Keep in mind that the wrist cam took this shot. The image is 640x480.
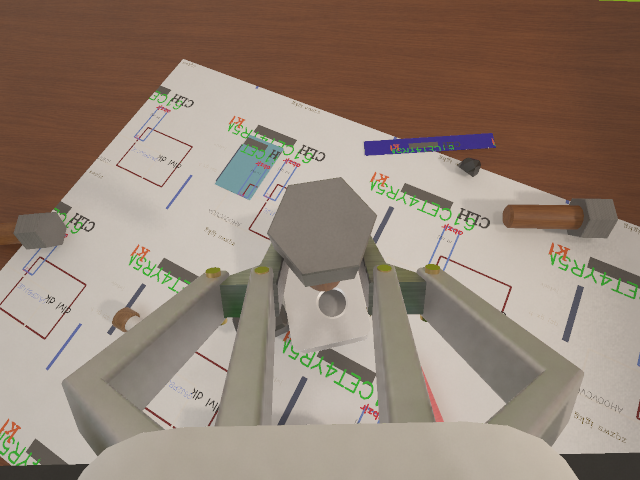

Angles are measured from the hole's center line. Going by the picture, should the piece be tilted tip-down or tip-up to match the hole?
tip-down

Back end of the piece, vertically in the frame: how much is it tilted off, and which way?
4°, down

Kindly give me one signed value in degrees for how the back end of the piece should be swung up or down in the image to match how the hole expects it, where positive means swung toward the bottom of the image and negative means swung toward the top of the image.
-4°

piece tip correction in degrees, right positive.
5
